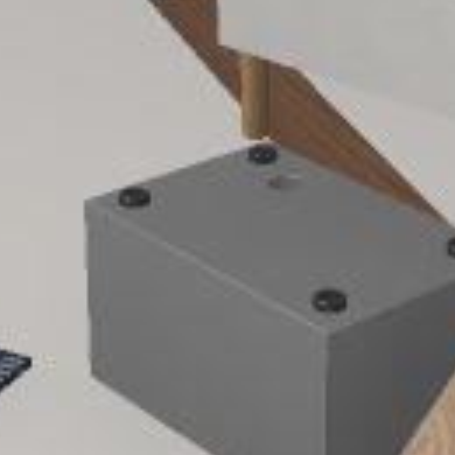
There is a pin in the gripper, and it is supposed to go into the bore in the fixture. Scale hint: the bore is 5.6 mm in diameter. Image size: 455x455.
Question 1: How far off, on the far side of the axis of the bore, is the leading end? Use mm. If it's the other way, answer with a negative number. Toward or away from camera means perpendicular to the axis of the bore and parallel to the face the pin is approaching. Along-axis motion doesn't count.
2.3

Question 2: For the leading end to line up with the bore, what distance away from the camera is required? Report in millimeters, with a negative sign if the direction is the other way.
-2.3

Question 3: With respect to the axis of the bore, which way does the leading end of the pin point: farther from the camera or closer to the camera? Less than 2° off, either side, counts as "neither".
Farther

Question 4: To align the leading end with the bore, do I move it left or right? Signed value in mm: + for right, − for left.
4.7

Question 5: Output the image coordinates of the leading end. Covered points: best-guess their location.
(255, 132)

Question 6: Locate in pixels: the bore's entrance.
(286, 182)

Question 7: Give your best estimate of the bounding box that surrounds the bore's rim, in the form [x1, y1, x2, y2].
[268, 175, 304, 189]

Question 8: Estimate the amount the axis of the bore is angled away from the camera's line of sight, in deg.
66°

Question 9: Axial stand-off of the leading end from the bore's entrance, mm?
7.4 mm

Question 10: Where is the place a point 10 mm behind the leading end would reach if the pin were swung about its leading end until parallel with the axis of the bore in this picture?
(255, 72)

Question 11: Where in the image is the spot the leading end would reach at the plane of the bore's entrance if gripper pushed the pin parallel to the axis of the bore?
(255, 176)

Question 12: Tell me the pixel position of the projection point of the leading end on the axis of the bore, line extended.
(286, 138)
